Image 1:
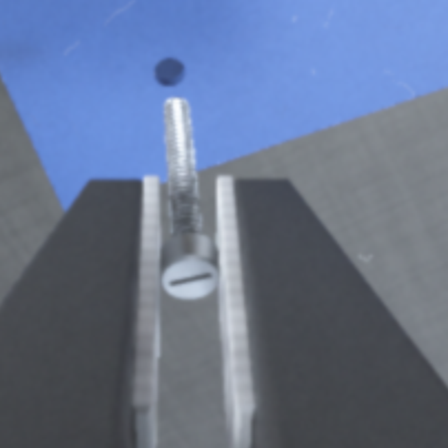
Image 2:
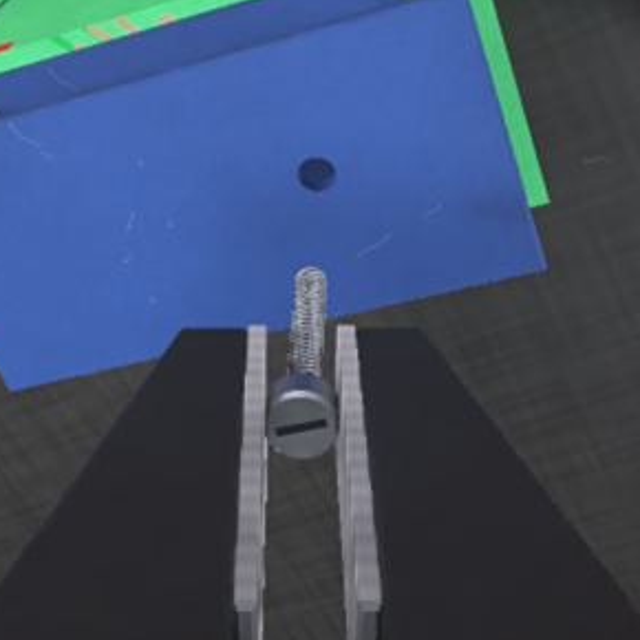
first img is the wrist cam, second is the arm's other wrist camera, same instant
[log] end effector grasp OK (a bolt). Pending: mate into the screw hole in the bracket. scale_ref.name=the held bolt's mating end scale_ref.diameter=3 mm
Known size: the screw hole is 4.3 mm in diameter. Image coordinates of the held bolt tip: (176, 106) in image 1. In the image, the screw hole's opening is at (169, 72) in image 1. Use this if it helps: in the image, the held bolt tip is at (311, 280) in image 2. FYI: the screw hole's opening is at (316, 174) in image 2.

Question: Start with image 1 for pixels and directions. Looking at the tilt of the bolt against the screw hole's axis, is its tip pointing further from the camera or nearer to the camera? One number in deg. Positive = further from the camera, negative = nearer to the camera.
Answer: -10
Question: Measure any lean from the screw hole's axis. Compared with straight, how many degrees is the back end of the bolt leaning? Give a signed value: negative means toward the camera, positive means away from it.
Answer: +10°
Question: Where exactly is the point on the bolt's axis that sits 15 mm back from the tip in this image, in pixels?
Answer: (184, 208)
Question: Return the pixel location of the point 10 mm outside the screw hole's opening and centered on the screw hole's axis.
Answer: (174, 112)
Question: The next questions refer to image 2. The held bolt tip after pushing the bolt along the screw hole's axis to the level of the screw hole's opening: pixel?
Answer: (317, 200)
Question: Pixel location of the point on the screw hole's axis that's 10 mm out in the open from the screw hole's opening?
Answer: (312, 227)
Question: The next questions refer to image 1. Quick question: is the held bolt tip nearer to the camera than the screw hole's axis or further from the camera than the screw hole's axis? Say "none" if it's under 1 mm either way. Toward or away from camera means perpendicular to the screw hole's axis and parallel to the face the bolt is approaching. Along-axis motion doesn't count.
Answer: nearer
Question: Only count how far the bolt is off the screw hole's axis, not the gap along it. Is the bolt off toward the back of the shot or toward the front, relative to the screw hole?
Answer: Toward the front
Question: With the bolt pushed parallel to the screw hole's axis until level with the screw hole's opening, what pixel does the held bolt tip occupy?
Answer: (168, 50)
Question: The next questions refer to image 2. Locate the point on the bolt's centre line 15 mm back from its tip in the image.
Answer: (305, 365)
